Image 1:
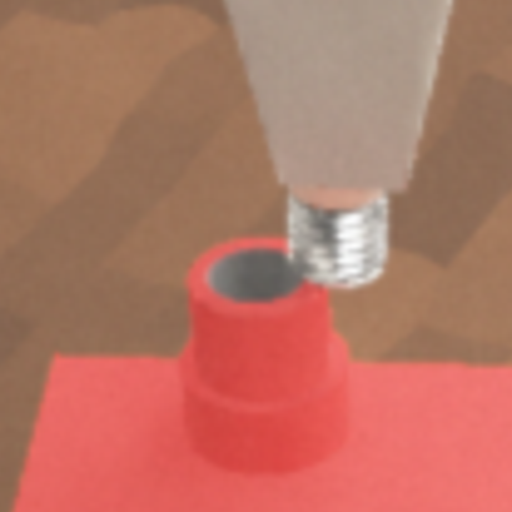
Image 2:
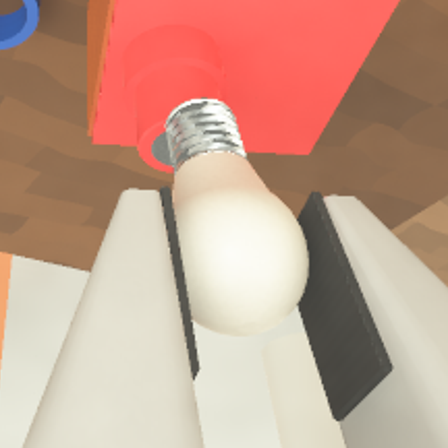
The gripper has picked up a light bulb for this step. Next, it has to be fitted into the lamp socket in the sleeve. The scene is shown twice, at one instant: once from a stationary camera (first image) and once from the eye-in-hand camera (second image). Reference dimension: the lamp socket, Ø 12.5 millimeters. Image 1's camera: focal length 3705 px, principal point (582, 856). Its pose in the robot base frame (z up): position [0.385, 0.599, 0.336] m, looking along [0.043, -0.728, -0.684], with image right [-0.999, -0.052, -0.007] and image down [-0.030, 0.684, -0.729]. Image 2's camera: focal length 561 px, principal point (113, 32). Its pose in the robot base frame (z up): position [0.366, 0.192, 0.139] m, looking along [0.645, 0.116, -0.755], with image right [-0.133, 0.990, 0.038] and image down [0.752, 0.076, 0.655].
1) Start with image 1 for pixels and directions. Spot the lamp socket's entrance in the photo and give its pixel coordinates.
(257, 275)
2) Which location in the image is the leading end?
(337, 263)
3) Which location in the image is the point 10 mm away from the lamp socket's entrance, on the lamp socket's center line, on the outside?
(251, 206)
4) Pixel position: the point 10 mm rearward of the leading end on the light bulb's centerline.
(337, 194)
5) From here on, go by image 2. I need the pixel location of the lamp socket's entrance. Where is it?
(184, 147)
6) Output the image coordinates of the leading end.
(199, 120)
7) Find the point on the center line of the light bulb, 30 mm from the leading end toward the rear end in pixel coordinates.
(240, 291)
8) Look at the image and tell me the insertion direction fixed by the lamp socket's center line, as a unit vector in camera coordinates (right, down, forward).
[-0.04, -0.65, 0.75]
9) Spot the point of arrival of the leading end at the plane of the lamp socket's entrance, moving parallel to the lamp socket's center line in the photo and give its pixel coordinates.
(197, 111)
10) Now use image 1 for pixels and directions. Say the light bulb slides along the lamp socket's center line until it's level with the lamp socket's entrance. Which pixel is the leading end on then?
(338, 277)
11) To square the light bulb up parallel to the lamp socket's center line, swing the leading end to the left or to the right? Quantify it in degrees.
right, 3.3 degrees
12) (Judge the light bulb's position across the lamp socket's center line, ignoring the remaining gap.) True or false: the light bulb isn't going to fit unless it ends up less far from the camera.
False
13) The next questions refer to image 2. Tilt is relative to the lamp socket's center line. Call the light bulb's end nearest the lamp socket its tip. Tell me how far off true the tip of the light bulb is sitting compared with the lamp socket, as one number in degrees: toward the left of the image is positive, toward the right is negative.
1.6°
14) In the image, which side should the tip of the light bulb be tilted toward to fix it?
Right
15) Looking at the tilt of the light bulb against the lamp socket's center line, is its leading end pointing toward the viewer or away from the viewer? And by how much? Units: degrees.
away, 3.0 degrees
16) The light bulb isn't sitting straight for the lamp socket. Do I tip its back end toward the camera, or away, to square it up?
Away
